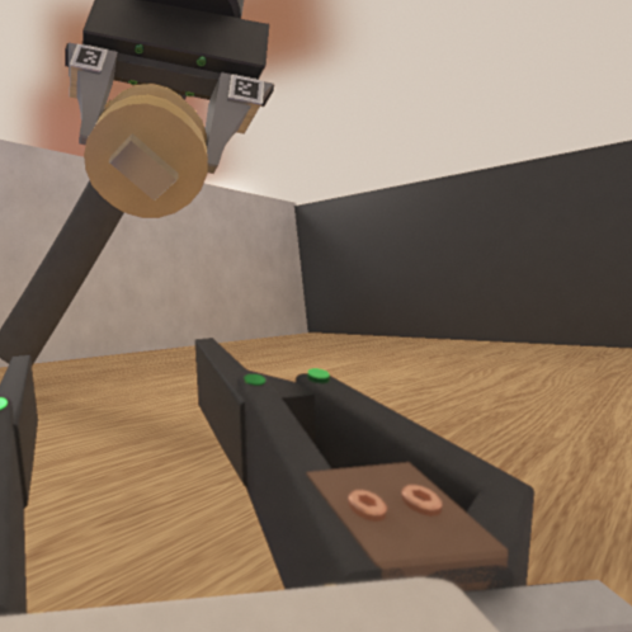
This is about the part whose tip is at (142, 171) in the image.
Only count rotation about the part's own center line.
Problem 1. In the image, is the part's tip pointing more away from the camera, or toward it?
toward
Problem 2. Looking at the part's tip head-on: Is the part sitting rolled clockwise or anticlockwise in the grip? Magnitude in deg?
29° clockwise
